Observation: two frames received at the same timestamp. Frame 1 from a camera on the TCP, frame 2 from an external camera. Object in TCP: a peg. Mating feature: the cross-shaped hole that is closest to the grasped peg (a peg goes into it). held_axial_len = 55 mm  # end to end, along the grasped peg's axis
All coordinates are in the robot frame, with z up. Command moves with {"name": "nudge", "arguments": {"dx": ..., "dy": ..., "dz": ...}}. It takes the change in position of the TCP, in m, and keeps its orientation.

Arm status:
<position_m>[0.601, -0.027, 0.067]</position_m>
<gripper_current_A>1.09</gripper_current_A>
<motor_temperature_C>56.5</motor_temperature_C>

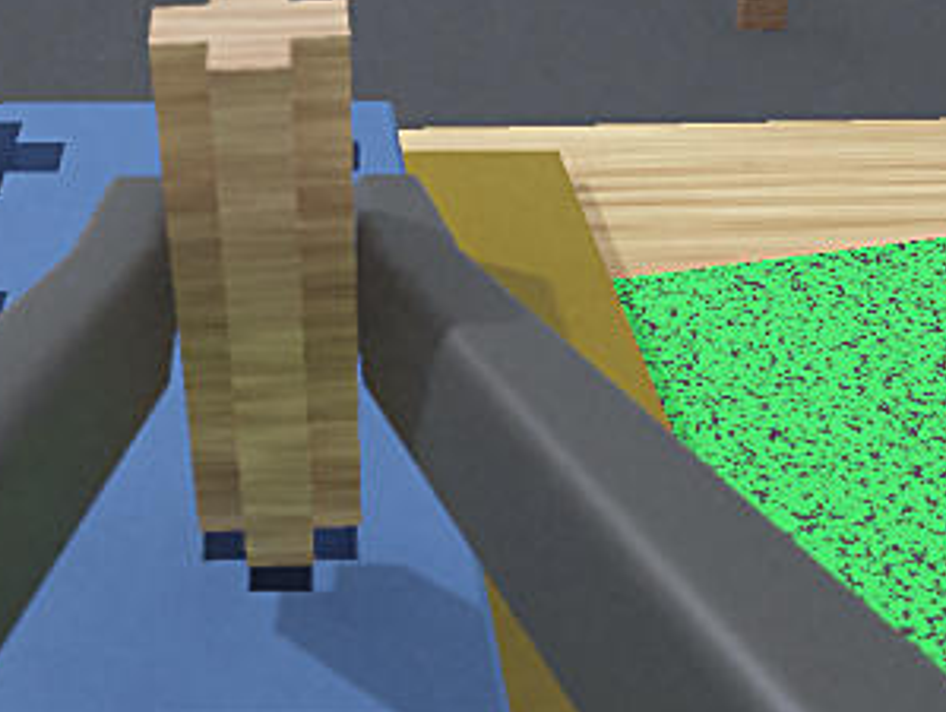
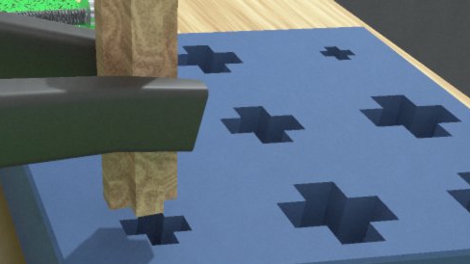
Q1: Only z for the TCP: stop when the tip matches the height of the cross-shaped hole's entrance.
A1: {"name": "nudge", "arguments": {"dx": 0.000, "dy": 0.000, "dz": -0.008}}
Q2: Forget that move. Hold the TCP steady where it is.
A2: {"name": "nudge", "arguments": {"dx": 0.000, "dy": 0.000, "dz": 0.000}}
